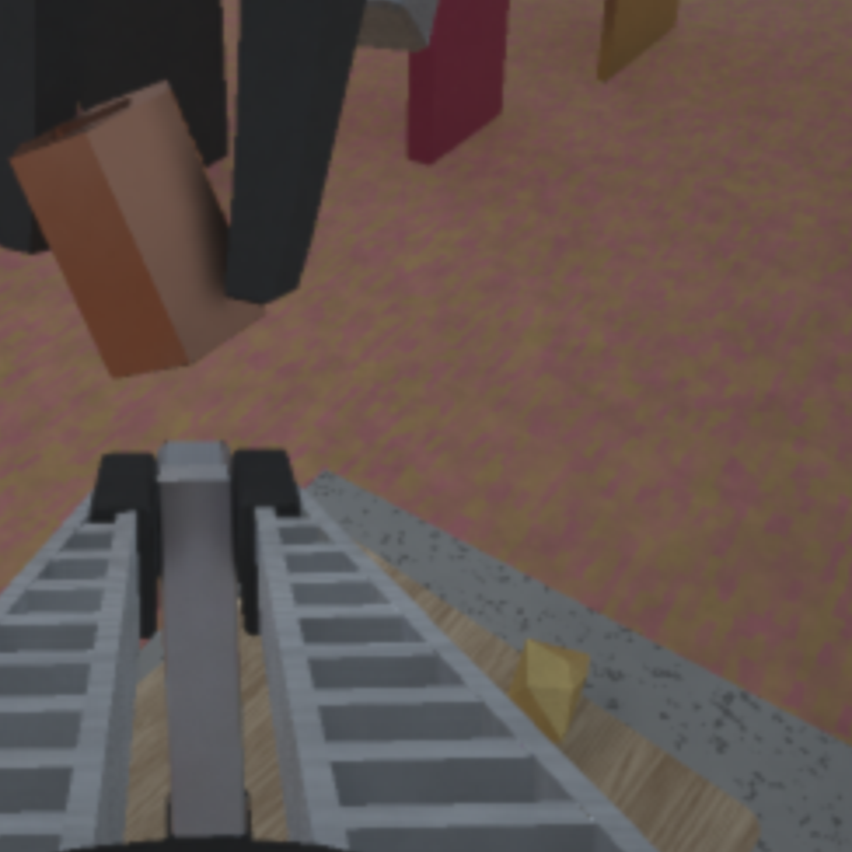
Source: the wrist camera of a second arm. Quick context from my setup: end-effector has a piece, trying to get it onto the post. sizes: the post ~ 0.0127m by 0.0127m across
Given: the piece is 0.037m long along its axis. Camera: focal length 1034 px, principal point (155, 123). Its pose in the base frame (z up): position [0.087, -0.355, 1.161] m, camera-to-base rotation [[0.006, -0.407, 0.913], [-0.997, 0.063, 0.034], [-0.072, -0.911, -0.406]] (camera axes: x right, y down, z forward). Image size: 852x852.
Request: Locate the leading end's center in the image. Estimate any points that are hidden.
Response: (187, 331)
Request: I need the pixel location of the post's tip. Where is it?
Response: (193, 453)
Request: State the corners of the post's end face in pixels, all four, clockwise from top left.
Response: (163, 441), (223, 439), (226, 465), (161, 467)
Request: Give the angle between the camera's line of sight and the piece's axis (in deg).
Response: 71
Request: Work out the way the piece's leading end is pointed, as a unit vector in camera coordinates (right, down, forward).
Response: [0.40, 0.91, 0.13]
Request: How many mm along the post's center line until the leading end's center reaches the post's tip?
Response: 23.8 mm
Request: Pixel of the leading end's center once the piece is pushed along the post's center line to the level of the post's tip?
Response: (193, 476)
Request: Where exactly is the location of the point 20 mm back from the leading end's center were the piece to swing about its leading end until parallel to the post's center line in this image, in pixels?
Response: (182, 205)
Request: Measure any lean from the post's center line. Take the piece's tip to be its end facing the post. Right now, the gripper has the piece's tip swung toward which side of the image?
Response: Right
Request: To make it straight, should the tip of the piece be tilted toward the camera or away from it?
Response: The tip should be tilted 2° toward the camera.
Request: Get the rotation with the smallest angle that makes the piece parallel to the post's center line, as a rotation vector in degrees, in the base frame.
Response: [20, 2, -6]
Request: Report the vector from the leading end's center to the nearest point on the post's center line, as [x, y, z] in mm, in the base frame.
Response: [8.2, -0.1, -2.6]
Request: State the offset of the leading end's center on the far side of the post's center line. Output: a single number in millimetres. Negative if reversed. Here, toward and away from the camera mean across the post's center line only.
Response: -8.6
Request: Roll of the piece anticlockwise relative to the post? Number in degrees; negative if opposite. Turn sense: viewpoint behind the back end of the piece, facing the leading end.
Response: 2
